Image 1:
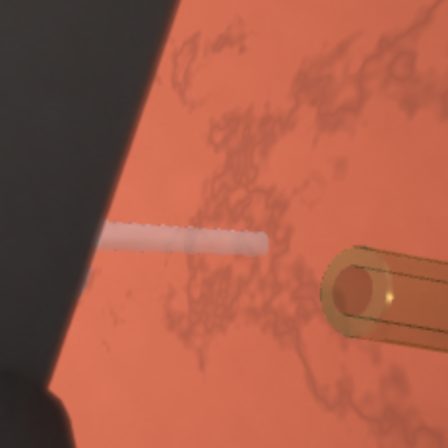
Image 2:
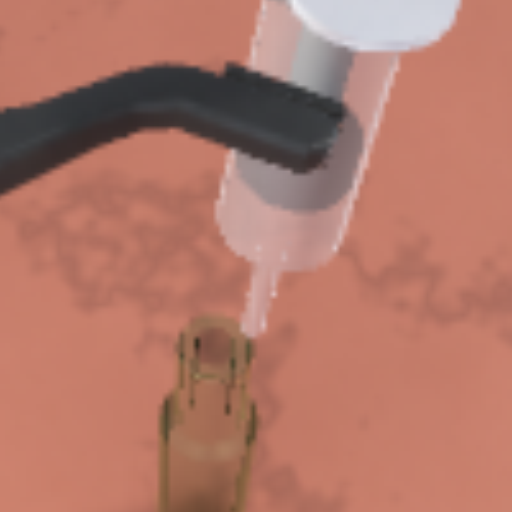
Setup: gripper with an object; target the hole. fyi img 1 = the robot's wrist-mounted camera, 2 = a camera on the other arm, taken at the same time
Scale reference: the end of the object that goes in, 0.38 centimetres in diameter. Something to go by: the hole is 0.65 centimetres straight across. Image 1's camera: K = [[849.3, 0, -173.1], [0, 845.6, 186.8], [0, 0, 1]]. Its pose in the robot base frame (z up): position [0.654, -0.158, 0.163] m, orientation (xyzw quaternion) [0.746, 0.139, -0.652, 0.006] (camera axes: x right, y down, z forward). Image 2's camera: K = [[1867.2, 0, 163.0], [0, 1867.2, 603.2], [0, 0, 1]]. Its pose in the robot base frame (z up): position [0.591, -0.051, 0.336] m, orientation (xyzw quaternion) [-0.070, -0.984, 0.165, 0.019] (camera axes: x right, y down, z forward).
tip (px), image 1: [262, 244]
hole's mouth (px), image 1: [352, 290]
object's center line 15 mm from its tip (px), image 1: [145, 238]
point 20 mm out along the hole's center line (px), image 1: [207, 265]
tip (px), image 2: [251, 329]
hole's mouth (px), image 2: [215, 346]
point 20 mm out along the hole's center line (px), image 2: [221, 282]
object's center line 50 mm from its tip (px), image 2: [317, 83]
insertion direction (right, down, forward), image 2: [-0.01, 0.33, 0.94]
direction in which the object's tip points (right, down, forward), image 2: [-0.12, 0.48, 0.87]
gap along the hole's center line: 10.5 mm
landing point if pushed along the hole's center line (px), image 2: [247, 361]
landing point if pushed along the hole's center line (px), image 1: [335, 257]
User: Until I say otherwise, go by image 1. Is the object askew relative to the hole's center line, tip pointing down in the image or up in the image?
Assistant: up
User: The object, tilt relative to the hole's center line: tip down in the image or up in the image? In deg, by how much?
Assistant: up, 7 deg
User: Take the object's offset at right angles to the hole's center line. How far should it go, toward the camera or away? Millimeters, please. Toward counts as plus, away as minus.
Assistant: +3.8 mm
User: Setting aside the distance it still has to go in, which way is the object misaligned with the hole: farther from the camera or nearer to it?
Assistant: Farther
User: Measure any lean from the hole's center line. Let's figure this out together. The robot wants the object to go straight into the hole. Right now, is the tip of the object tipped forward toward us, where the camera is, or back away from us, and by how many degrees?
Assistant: Forward toward us, 9 degrees.
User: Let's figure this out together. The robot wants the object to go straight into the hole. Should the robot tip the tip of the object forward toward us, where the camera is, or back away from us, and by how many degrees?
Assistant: Back away from us, 9 degrees.
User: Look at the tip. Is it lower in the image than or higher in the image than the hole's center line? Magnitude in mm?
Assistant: higher, 3.9 mm
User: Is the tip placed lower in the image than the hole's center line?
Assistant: no
